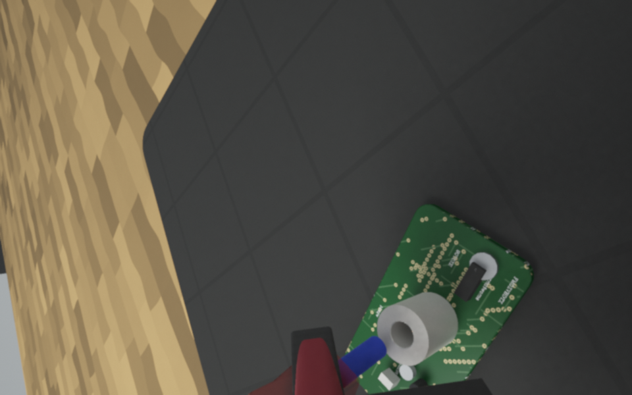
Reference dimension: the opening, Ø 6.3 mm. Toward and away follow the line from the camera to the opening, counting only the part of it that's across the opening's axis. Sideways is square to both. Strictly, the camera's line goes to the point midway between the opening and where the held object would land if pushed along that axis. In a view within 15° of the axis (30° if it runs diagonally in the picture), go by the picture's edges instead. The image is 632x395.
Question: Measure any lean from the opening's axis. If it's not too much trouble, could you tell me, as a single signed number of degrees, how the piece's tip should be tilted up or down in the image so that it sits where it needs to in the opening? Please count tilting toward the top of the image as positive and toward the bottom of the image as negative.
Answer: -7°
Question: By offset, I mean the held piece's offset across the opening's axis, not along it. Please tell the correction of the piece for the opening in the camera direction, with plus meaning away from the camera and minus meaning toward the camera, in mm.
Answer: -7.4 mm
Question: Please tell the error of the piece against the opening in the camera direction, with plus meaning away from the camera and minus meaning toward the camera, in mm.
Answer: +7.4 mm
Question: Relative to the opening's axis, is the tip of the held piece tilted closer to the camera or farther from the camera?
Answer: closer
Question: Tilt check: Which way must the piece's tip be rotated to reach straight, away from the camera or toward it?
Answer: The tip must be rotated 14° away from the camera.
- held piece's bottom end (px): (378,345)
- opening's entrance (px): (401,334)
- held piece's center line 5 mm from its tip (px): (364,356)
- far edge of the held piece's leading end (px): (372,348)
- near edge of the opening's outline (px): (410,330)
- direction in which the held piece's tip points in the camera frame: [0.76, -0.27, 0.59]
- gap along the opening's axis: 0.9 mm
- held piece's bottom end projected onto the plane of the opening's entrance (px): (380,344)
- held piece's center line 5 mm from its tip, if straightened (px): (366,352)
